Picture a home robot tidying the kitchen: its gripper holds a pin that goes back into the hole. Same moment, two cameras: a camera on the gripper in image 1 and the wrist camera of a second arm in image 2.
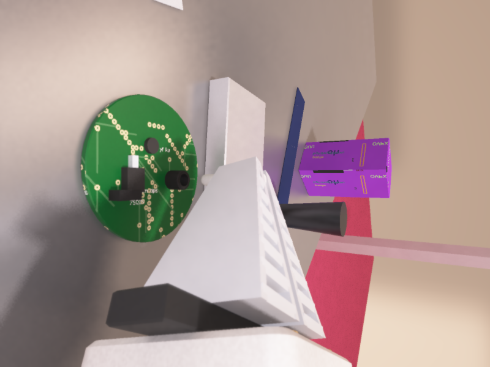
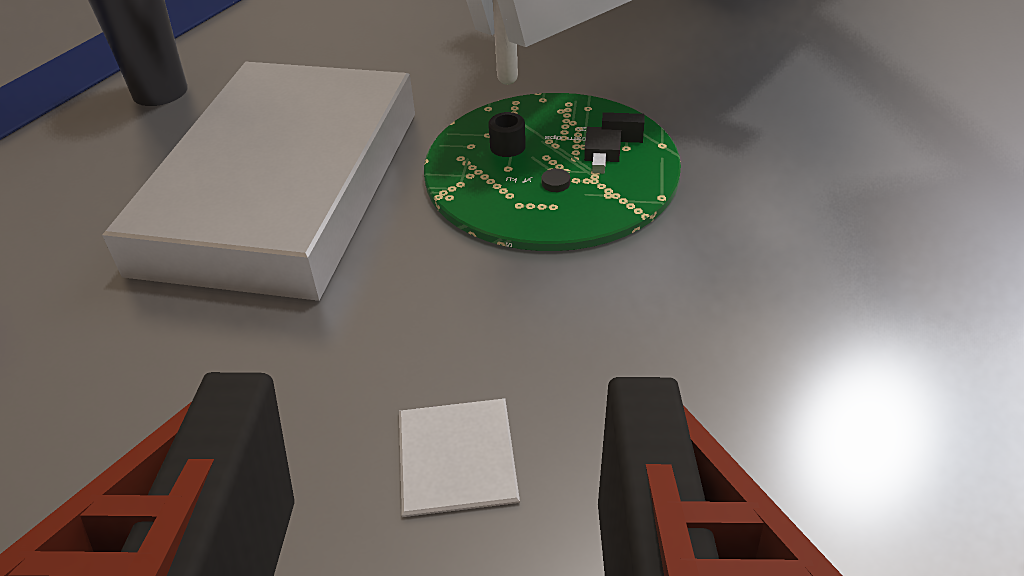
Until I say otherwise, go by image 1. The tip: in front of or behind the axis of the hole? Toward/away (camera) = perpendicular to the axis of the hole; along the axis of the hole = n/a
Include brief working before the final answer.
Image 1: tip at (201, 180), hole at (184, 180)
Image 2: tip at (507, 83), hole at (506, 120)
Let g be the gap along the axis, d the offset away from image 1's camera, and s the offset downward in image 1
s ≈ -0.1 mm
In image 1 it looks 6.9 mm out along the axis: 0.77 g + 0.64 d = 6.9
In image 2 it looks 0.7 mm across the axis (right is positive): -0.99 d + 0.16 s = 0.7
Solving: g = 9.6 mm, d = -0.7 mm
=> in front
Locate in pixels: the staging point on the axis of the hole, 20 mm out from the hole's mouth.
(225, 180)
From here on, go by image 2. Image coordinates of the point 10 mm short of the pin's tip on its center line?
(505, 40)
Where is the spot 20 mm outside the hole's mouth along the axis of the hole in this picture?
(502, 38)
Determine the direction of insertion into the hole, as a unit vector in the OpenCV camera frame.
[0.04, 0.72, 0.69]
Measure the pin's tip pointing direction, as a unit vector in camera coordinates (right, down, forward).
[0.04, 0.72, 0.69]
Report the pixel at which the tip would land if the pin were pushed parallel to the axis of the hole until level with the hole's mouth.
(509, 121)
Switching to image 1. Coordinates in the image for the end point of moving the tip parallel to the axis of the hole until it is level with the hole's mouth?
(183, 179)
